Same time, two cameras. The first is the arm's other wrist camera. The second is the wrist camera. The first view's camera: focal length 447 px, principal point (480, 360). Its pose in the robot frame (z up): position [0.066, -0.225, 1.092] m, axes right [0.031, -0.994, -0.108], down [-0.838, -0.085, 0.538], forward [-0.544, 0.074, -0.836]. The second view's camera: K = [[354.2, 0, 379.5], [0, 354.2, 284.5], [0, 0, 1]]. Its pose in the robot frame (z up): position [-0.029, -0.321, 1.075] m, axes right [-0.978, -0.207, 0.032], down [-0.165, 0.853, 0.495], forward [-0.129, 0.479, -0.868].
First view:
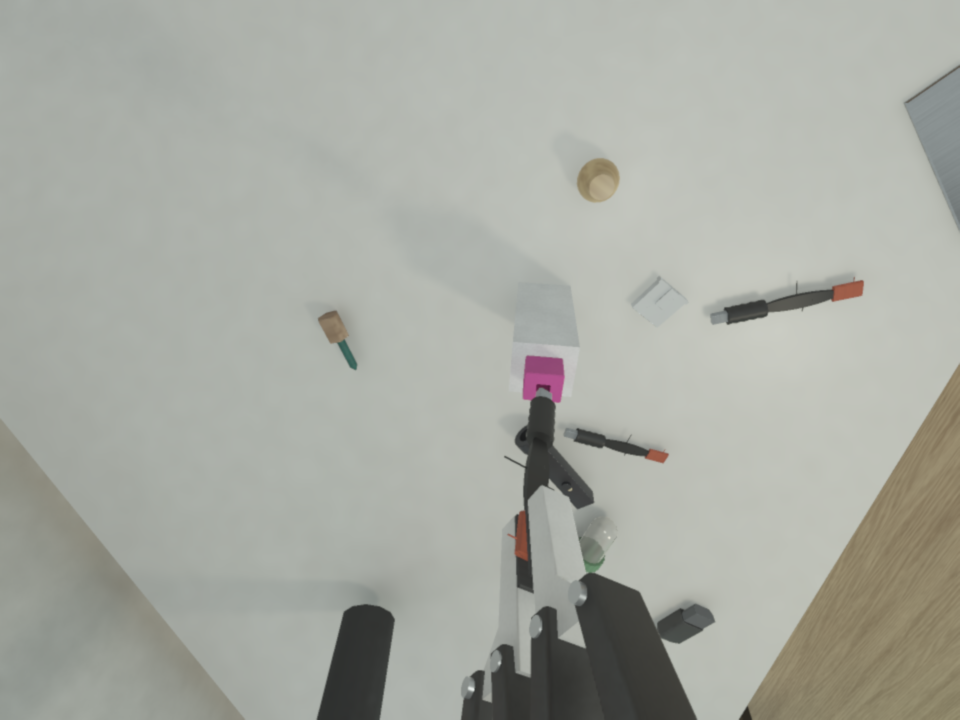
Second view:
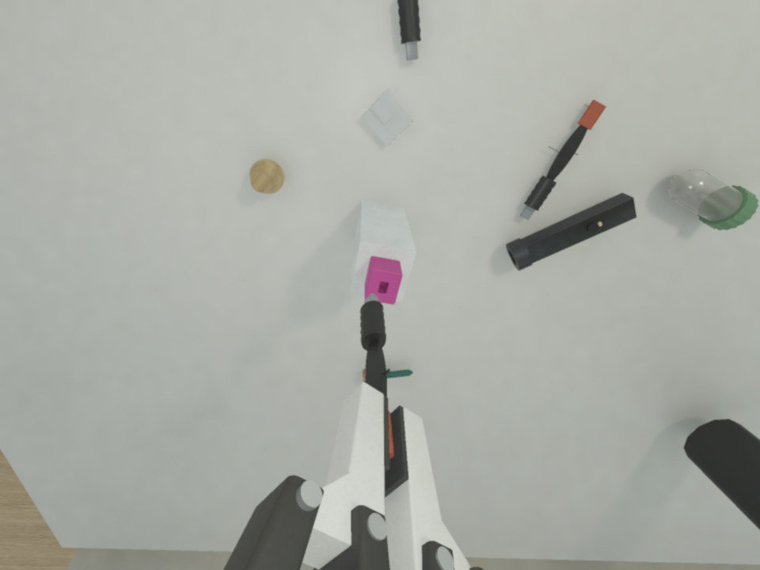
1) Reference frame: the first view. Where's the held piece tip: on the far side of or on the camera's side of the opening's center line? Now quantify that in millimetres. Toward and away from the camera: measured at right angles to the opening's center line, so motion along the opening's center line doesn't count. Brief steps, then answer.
The first view: leading end at (544, 393), opening at (543, 388)
The second view: leading end at (371, 299), opening at (383, 287)
Let g be the gap along the axis, d the offset away from the first view's camera, and s the offset to the right in the first view
s ≈ 0.4 mm
In the first view it looks 2.1 mm out along the axis: 0.59 g + 0.81 d = 2.1
In the second view it looks -5.8 mm across the axis (right is positive): 0.99 d + 0.16 s = -5.8
Solving: g = 11.7 mm, d = -5.9 mm
Answer: camera's side, 5.9 mm

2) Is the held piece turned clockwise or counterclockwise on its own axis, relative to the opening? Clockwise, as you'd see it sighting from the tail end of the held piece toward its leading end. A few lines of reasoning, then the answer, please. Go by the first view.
Across its leading end, its midline runs from (537, 389) to (550, 396)
Matched to the opening, that would run from (536, 392) to (551, 394)
So it's rolled about 27° clockwise
Answer: clockwise

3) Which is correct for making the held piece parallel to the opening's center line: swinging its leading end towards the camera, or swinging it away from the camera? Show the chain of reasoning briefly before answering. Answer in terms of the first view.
Leading end at (544, 393)
30 mm back along its center line: (539, 445)
If it were straight, that would be at (544, 443)
The difference has a component of 1.9 px away from the camera
At about 2.06 px/mm, that's 1.9 / 2.06 = 0.9 mm
Its tail end leans asin(0.9 / 30) = 2° that way, so its leading end points towards the camera
Answer: away

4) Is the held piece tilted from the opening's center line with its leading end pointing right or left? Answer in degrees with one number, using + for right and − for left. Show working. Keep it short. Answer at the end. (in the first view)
Leading end at (544, 393)
30 mm back along its center line: (539, 445)
If it were straight, that would be at (544, 443)
The difference has a component of 5.6 px left
At about 2.8 px/mm, that's 5.6 / 2.8 = 2.0 mm
Its tail end leans asin(2.0 / 30) = 4° that way, so its leading end points right
Answer: 4

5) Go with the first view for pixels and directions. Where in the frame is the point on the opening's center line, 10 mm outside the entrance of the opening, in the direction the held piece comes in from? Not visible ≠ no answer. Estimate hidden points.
(543, 402)

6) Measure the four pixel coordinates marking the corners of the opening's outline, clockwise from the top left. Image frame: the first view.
(536, 383), (551, 385), (549, 392), (535, 391)

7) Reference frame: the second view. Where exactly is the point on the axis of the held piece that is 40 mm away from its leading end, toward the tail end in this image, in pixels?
(375, 366)

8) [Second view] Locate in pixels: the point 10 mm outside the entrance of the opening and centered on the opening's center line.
(384, 298)

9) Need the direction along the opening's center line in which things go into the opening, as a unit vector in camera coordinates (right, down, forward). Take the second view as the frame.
[-0.03, -0.49, 0.87]

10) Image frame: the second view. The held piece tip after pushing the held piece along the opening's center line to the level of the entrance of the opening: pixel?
(370, 286)

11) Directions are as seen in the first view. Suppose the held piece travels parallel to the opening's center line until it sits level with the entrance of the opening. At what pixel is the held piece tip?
(543, 377)
